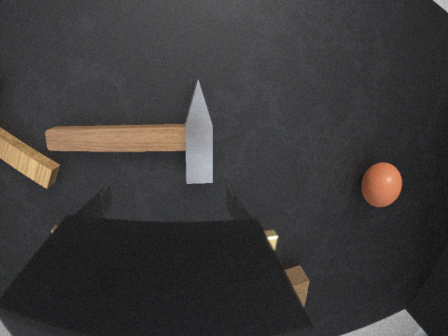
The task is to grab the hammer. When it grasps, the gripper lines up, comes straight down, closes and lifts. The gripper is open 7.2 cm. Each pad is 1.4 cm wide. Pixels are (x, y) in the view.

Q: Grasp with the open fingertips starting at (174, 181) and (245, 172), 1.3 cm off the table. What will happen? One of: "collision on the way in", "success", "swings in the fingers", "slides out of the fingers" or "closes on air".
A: success
